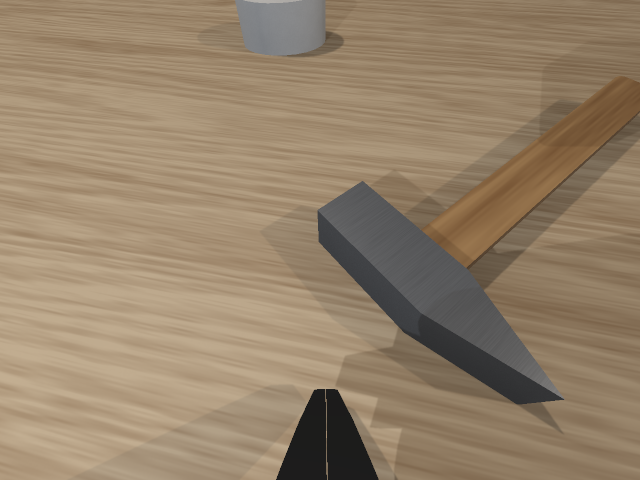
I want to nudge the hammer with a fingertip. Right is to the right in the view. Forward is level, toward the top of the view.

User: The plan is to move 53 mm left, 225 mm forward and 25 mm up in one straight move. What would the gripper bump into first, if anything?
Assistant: Nothing

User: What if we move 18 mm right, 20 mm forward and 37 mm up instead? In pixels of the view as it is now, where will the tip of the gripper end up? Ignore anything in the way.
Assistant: [384, 312]

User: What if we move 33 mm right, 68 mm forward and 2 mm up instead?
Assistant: [393, 236]

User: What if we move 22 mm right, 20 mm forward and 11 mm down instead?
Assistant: [376, 347]
